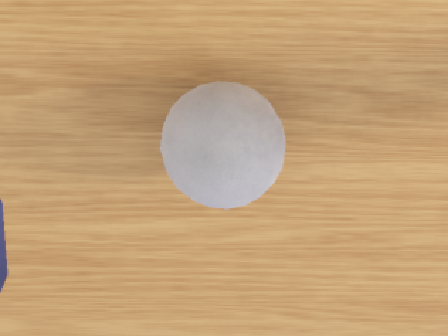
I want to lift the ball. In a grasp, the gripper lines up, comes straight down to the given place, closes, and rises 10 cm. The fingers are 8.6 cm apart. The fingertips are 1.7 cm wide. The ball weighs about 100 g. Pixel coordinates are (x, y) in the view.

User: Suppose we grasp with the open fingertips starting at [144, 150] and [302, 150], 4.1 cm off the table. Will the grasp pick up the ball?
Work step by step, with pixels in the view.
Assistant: Way in: clear.
The fingers overlap it by 2.8 cm from their tips.
Width at the pads: 6.6 cm
Once gripped, the pads press on it about 10° from head-on.
Weight: about 100 g
Center of mass: [222, 143], 0.1 cm horizontally from the middle of where it's gripped
The pads can hold that.
Answer: Yes.
